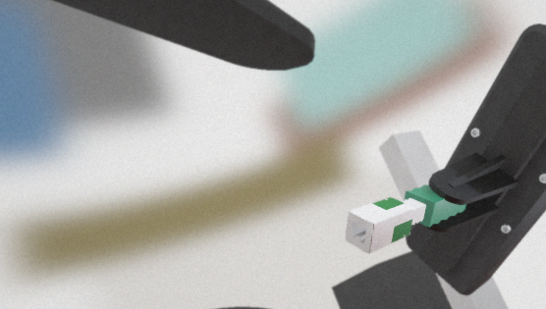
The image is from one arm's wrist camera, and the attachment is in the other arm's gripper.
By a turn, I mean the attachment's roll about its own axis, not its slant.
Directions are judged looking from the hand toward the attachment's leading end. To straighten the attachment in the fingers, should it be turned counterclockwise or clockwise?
Counterclockwise
